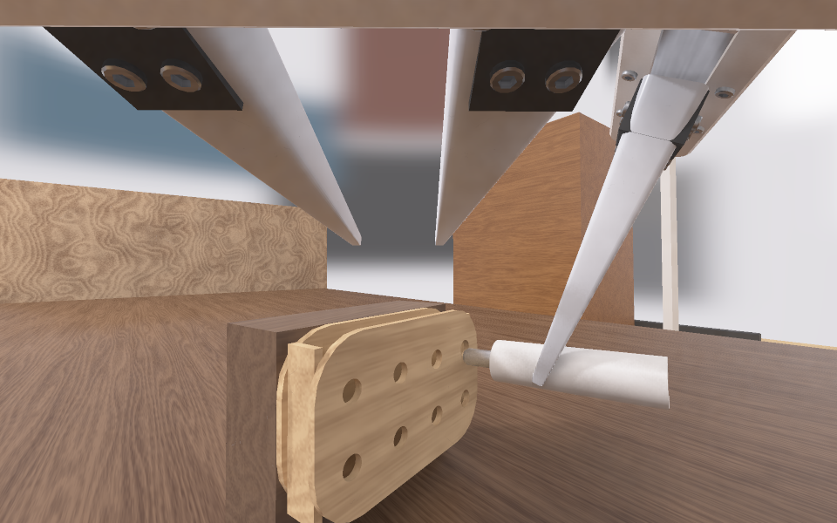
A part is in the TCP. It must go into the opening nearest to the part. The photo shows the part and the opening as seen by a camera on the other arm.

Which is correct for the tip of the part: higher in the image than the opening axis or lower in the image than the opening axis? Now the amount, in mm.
Lower, 3.4 mm
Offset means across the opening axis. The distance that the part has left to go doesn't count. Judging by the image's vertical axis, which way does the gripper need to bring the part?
Up
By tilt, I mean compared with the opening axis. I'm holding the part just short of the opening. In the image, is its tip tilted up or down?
Down
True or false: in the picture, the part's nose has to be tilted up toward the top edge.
True
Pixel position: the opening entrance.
(464, 348)
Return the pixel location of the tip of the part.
(465, 356)
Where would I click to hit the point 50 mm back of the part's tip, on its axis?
(578, 371)
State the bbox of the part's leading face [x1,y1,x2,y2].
[462, 349, 468, 362]
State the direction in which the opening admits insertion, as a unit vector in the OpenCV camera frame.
[-0.81, 0.02, 0.59]
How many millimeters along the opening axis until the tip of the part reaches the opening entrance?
0.6 mm
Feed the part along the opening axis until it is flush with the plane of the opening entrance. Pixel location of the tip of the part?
(464, 355)
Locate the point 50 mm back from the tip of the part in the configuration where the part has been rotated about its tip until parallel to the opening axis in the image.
(577, 374)
